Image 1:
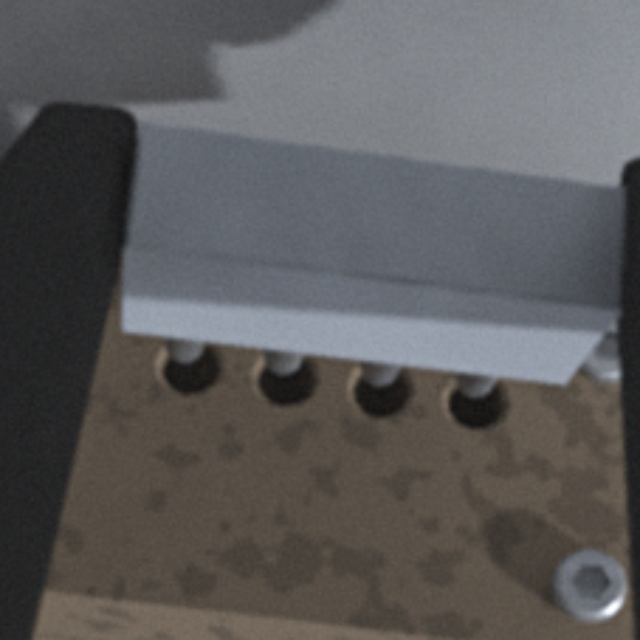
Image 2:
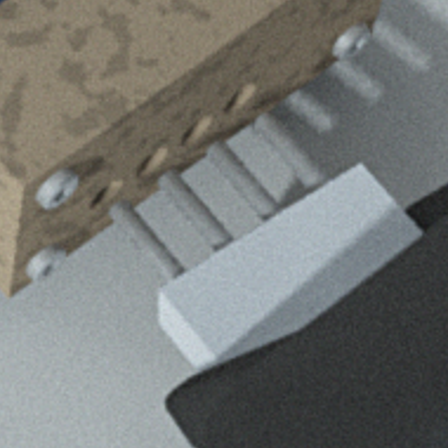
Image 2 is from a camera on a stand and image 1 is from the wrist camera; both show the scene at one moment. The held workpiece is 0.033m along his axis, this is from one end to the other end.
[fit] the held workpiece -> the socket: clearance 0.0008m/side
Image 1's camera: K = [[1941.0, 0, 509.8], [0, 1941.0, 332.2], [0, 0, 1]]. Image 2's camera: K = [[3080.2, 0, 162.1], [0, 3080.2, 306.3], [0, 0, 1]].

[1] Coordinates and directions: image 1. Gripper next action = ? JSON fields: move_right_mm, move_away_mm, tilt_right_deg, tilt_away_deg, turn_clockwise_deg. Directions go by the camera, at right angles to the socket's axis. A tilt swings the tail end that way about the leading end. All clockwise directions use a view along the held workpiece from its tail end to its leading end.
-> {"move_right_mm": 0.3, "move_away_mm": -0.4, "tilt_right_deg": -5, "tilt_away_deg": 8, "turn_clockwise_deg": 2}
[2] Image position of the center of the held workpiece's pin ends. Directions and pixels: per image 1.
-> (330, 361)
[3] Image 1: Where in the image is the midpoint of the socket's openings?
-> (333, 383)
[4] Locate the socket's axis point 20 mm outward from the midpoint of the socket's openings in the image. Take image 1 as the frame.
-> (340, 272)
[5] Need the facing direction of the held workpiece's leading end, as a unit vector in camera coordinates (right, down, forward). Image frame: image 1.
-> [-0.19, 0.30, 0.93]
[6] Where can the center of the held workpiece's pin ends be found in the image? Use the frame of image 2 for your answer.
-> (191, 163)
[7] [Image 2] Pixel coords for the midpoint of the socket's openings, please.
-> (173, 146)
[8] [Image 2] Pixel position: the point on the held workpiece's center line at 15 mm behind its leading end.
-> (257, 240)
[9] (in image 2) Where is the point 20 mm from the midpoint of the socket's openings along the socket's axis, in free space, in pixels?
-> (272, 250)
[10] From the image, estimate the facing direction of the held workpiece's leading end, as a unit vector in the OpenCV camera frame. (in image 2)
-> [-0.58, -0.70, 0.41]
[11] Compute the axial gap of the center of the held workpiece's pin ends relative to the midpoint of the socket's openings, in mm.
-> 3.3
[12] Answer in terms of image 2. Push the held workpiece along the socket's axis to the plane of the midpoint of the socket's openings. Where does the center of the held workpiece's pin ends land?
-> (175, 146)
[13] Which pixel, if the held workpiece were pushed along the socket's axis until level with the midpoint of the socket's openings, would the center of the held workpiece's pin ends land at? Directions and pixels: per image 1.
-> (330, 378)
